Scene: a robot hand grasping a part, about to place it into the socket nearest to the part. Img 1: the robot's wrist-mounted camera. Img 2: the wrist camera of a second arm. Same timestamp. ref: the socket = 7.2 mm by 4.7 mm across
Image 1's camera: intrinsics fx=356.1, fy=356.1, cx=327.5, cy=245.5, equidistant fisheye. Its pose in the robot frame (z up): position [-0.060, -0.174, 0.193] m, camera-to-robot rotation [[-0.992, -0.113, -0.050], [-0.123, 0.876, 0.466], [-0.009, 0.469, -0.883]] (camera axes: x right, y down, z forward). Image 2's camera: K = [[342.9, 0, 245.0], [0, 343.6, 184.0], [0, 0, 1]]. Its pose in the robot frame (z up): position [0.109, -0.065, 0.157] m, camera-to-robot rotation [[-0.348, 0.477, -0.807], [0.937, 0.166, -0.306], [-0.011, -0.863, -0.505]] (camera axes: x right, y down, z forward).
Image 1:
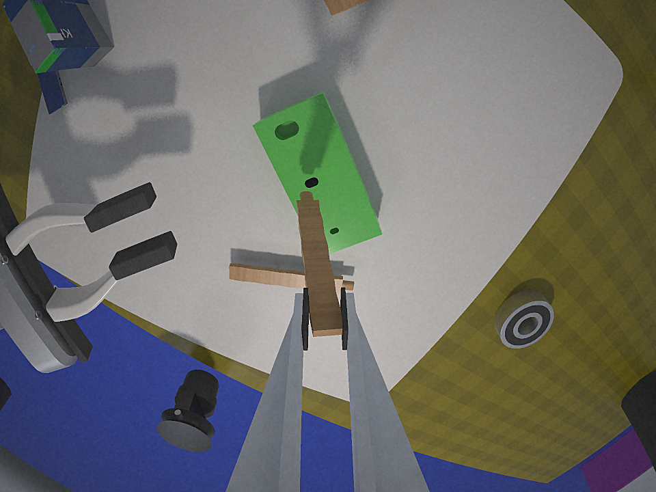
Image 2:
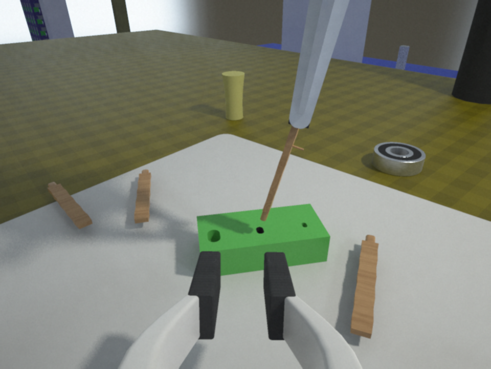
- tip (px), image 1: [306, 194]
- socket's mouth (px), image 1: [311, 182]
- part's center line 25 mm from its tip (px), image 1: [311, 227]
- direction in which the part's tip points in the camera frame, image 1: [-0.13, -0.67, 0.73]
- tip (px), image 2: [263, 218]
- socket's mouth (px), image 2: [260, 230]
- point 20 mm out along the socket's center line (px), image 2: [260, 204]
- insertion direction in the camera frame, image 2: [0.01, 0.86, 0.50]
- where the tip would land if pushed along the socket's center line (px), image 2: [263, 232]
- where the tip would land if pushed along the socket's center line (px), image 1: [307, 187]
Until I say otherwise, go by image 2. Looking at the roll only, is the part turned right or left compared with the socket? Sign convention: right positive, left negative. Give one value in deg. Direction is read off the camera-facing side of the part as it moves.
-26
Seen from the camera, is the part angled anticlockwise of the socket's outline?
No
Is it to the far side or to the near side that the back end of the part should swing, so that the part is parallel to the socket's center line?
near side
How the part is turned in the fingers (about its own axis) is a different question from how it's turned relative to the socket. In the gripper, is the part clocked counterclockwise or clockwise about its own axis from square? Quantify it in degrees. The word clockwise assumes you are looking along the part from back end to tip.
clockwise, 4 degrees
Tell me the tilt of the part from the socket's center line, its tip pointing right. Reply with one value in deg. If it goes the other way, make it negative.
-16
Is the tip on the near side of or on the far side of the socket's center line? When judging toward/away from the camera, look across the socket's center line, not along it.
near side
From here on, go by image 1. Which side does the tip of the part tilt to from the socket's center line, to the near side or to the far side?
near side
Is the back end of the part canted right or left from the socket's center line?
right
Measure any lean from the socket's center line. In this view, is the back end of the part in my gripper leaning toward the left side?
No
